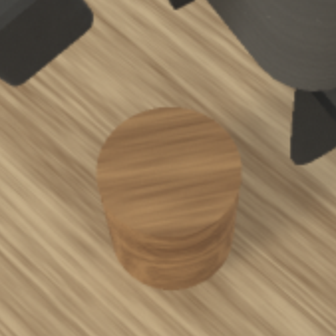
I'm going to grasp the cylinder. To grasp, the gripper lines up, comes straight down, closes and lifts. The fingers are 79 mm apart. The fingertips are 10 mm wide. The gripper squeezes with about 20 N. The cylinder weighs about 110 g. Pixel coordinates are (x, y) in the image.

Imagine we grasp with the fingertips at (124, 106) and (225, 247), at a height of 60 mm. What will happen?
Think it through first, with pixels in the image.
Way in: clear.
The fingers overlap it by 7 mm from their tips.
Width at the pads: 59 mm
Once gripped, the pads press on it head-on.
Weight: about 110 g
Center of mass: (170, 203), 2 mm horizontally from the middle of where it's gripped
The pads can hold that.
Answer: It's held firmly, and lifts cleanly.
